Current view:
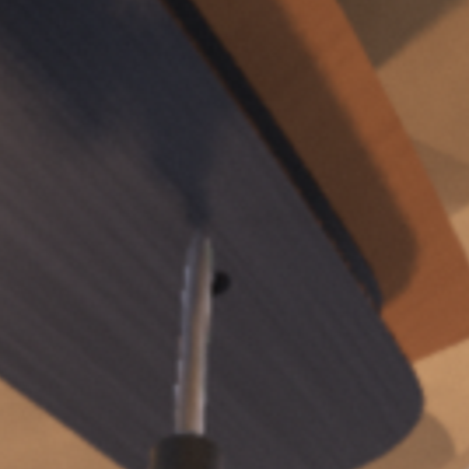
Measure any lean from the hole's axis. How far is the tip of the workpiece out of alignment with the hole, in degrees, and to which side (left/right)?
15 degrees, right
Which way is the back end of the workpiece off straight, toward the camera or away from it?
Toward the camera, by 4°.
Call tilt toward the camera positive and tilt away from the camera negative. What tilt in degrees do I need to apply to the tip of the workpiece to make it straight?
+4°
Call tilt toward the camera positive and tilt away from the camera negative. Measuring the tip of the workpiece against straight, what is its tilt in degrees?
-4°
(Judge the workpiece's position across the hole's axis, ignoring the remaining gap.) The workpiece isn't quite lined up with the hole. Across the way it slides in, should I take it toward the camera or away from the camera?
away
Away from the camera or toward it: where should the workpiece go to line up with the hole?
Away from it
